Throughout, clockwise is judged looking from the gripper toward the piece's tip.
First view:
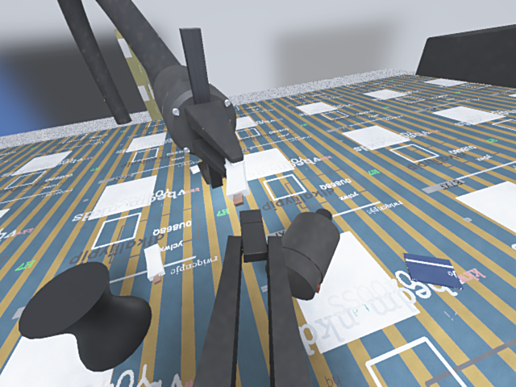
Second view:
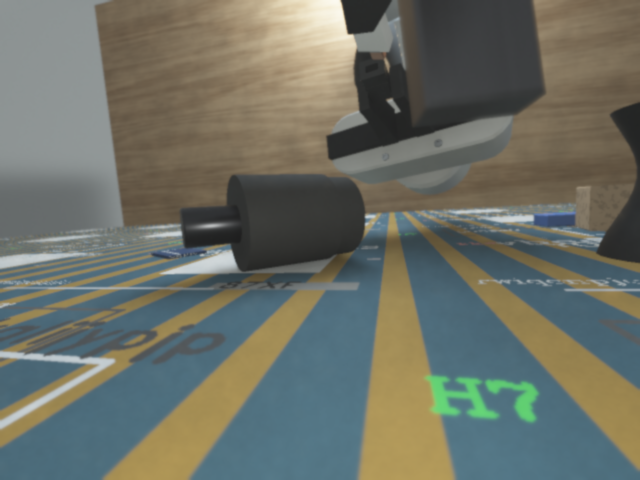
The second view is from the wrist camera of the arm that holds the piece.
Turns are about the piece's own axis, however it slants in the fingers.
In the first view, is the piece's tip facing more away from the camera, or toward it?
toward
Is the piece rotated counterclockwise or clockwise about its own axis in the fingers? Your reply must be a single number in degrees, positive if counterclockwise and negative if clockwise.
-22.2
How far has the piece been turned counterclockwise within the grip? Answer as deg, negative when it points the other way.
-22.2
